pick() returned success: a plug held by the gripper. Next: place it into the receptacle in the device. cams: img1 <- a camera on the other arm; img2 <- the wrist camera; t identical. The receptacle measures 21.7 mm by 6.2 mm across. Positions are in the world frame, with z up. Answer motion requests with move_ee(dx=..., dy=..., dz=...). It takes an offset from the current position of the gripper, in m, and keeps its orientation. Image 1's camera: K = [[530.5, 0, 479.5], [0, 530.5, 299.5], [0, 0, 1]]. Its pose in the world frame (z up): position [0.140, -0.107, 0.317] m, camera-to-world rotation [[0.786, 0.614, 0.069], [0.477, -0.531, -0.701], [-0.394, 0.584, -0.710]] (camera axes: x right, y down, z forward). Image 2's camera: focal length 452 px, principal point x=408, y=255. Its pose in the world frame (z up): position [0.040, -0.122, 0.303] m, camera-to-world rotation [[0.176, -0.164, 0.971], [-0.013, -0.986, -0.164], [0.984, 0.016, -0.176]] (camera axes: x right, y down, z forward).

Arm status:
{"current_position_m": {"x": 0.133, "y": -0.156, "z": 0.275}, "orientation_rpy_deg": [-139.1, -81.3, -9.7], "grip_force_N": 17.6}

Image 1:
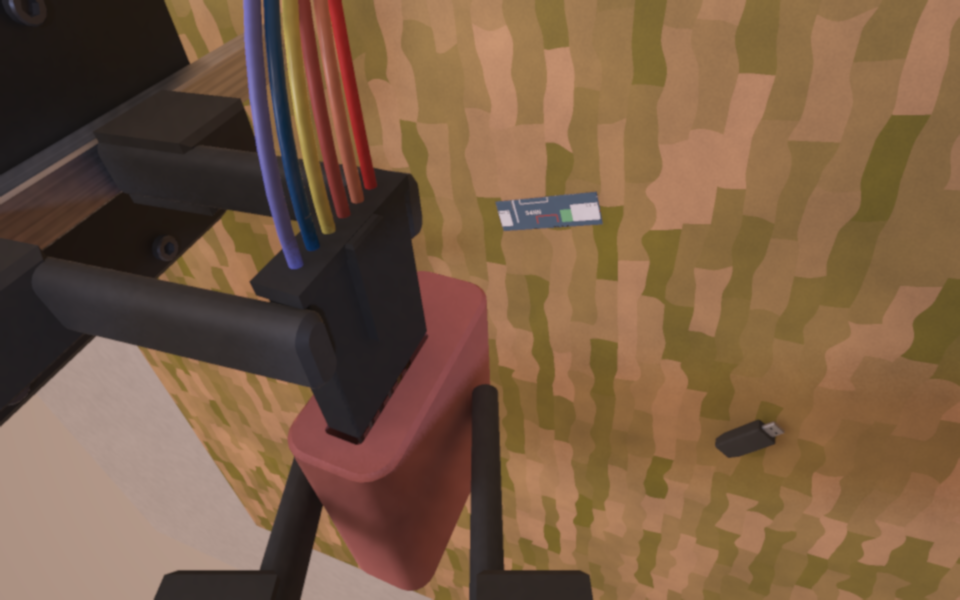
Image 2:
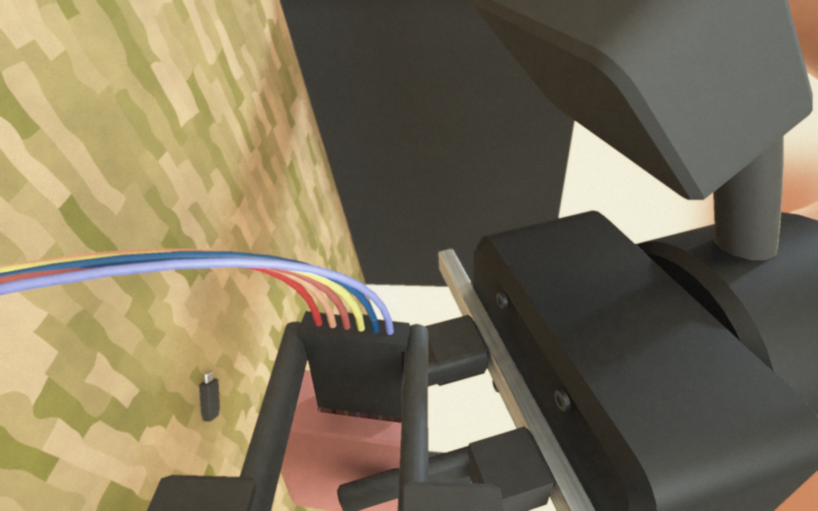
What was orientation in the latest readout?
[-139.1, -81.3, -9.7]
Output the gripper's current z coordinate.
0.275
